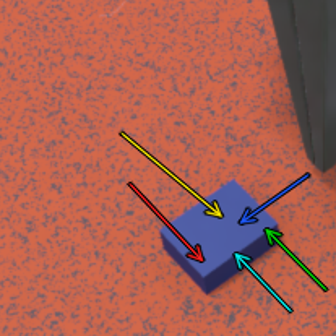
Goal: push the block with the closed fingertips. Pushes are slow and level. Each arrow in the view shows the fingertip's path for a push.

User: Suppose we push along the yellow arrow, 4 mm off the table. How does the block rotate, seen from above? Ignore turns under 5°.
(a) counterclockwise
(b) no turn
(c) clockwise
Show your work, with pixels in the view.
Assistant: The push goes from (121, 133) to (220, 215).
In the view, it goes mostly right.
The center of mass is at (220, 236).
The push's line passes above the center of mass.
Pushing right, above the center of mass, turns it clockwise.
Answer: c
